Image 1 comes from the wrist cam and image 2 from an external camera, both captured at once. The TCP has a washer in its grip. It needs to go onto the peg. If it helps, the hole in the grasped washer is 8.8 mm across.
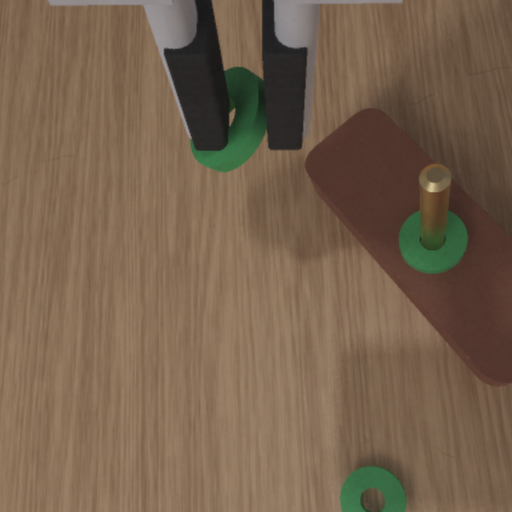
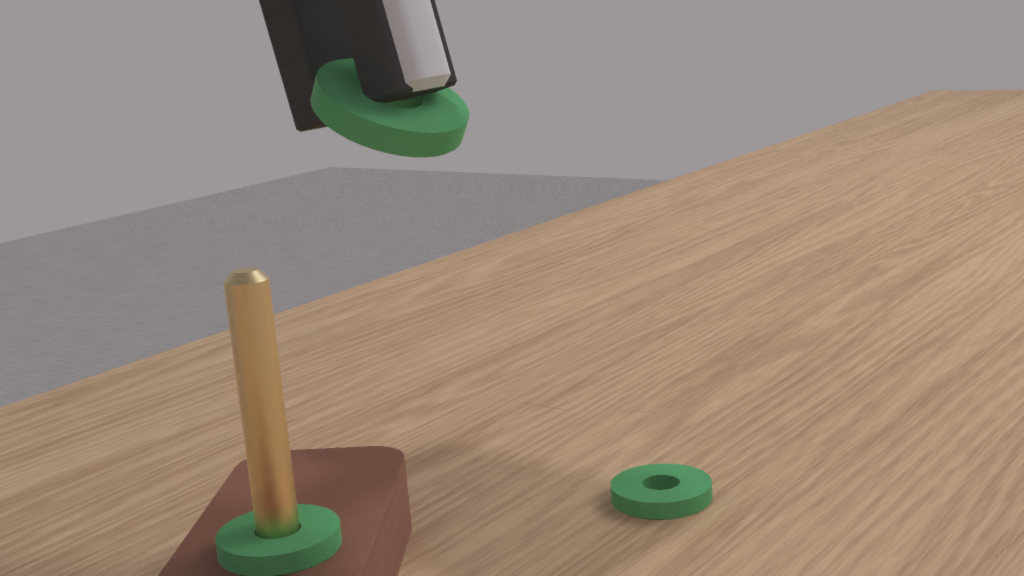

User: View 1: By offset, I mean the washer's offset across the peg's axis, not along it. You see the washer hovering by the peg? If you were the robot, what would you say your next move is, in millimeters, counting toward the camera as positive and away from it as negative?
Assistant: +15.3 mm
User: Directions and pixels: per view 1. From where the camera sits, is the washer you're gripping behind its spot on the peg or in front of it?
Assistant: Behind
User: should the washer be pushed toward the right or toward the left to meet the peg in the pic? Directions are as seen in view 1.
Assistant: toward the right
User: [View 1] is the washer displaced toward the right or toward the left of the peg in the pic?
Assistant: toward the left
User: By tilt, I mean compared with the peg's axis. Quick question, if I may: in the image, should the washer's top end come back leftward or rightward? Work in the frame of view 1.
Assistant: It should come back 26° rightward.
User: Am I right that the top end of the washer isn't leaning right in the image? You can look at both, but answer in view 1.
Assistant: Yes
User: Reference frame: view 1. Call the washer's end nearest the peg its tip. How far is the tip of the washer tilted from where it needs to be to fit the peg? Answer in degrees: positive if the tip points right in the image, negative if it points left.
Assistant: +26°
